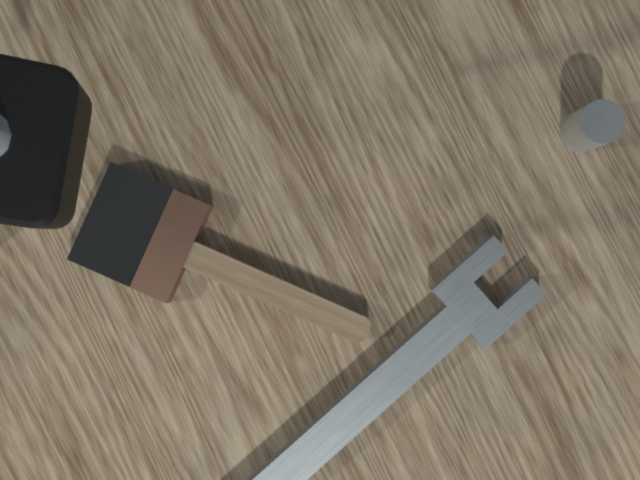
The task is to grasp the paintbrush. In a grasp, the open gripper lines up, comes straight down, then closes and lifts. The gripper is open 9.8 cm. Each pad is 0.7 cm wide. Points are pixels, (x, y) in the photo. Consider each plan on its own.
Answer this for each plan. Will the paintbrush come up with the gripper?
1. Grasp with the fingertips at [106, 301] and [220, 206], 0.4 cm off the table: Yes.
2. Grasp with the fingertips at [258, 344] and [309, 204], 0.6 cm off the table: Yes.
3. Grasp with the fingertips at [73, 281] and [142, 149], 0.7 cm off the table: Yes.
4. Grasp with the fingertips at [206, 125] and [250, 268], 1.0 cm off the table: No.
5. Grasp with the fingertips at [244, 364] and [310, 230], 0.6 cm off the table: Yes.
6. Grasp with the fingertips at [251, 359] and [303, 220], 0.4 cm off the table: Yes.
